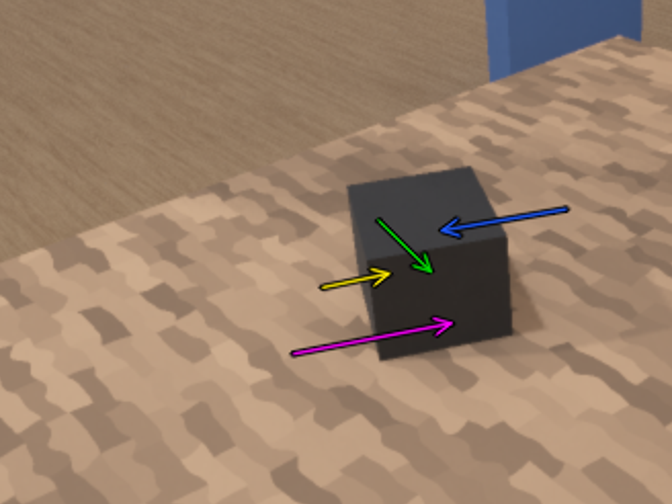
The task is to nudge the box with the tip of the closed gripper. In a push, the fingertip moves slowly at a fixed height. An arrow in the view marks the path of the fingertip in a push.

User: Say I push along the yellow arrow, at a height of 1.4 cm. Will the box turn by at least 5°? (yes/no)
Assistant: yes
